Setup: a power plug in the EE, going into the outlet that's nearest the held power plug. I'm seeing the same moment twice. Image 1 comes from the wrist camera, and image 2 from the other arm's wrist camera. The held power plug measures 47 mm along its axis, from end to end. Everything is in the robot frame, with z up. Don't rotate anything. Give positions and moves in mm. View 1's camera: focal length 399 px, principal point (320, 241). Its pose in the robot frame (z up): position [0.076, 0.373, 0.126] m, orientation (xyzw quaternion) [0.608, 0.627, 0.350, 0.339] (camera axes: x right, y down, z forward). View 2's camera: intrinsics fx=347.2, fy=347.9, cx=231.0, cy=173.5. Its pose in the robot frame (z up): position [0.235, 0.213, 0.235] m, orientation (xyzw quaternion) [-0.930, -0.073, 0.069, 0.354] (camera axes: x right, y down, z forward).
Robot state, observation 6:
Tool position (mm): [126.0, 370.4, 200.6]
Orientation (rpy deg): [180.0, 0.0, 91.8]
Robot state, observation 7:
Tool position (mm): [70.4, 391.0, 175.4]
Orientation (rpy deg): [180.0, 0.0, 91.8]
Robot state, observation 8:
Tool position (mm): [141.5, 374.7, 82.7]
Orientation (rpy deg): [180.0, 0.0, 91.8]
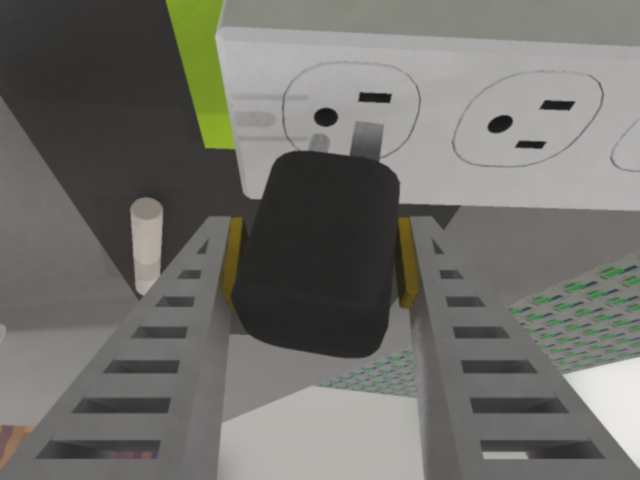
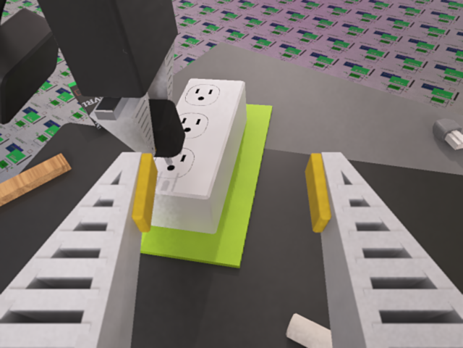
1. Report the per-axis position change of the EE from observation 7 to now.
[71.1, -16.3, -92.7]

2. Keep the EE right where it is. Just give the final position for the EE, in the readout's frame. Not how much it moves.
[141.5, 374.7, 82.7]

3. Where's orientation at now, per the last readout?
[180.0, 0.0, 91.8]

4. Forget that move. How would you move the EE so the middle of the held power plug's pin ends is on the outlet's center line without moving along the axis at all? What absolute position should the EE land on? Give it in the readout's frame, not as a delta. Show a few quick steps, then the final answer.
Now at [141.5, 374.7, 82.7]
Move by [-0.6, 1.3, 0.0]
x: 141.5 - 0.6 = 140.9
y: 374.7 + 1.3 = 376.0
z: 82.7 + 0.0 = 82.7
Final answer: [140.9, 376.0, 82.7]
